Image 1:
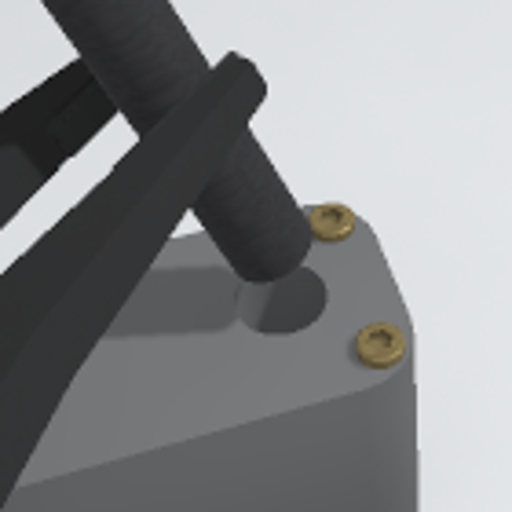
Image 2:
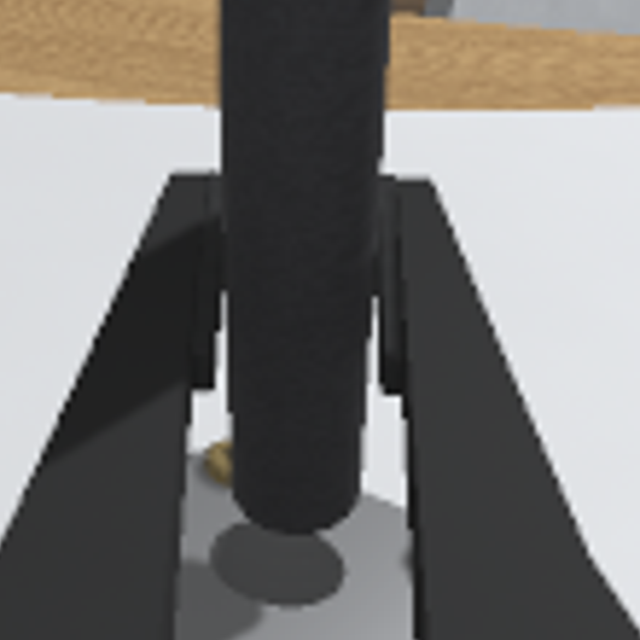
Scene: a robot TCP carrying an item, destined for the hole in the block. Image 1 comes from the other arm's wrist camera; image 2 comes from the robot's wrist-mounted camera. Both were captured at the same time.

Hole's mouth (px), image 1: (280, 298)
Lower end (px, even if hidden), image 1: (274, 250)
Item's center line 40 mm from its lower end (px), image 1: (140, 51)
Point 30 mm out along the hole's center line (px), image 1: (262, 141)
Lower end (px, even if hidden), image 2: (296, 491)
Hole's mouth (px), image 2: (277, 562)
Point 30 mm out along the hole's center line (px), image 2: (338, 320)
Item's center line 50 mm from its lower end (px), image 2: (302, 95)
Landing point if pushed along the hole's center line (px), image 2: (277, 562)
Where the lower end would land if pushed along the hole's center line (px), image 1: (280, 298)
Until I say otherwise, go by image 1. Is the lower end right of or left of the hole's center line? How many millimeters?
0 mm
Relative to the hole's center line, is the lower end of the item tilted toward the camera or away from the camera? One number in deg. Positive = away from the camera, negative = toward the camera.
2
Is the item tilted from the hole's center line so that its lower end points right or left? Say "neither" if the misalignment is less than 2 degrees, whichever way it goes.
Right
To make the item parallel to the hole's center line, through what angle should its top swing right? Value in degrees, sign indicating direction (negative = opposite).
18
